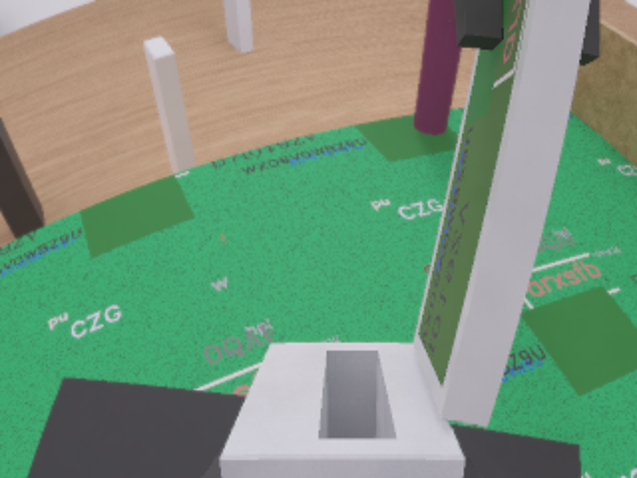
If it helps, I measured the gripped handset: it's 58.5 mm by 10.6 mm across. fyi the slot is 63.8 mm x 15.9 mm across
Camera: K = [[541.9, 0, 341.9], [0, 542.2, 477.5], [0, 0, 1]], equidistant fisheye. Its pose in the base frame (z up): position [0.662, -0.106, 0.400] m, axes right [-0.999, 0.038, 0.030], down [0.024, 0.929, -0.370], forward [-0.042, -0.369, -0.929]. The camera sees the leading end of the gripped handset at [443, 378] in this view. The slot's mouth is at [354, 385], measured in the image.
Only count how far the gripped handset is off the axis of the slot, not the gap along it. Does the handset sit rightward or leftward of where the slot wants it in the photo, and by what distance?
Rightward, 23 mm

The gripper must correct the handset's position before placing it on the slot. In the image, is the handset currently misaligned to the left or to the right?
To the right

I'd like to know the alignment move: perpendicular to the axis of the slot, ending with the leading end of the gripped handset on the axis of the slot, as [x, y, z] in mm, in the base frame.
[23.4, 1.1, 0.9]

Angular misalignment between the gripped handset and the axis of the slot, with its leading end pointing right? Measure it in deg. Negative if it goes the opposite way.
-10

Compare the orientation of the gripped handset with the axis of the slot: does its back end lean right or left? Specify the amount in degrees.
right, 10°

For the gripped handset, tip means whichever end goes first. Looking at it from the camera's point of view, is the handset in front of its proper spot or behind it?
behind

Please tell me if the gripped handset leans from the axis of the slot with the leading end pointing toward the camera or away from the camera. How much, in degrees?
toward, 1°

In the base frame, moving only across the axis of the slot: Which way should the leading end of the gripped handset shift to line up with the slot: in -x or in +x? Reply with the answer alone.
+x

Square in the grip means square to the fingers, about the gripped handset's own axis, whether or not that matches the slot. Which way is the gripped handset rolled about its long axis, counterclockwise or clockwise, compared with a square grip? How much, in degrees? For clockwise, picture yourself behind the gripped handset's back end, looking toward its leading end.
0°

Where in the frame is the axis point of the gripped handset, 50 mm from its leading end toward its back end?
[489, 190]

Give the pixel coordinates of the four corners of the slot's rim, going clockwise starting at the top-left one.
[326, 350], [378, 350], [397, 438], [318, 438]

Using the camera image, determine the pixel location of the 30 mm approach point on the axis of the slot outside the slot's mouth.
[355, 267]

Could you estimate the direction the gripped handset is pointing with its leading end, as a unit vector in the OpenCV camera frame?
[-0.17, 0.86, 0.49]

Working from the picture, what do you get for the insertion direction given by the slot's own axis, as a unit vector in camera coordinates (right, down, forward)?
[0.00, 0.87, 0.49]

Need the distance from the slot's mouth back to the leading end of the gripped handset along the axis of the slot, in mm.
1 mm

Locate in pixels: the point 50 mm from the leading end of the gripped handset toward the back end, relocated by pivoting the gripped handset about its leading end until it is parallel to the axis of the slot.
[454, 184]

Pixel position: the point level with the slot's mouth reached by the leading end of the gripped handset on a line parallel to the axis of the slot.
[443, 382]

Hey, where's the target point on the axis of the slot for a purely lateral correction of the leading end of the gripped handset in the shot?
[354, 380]
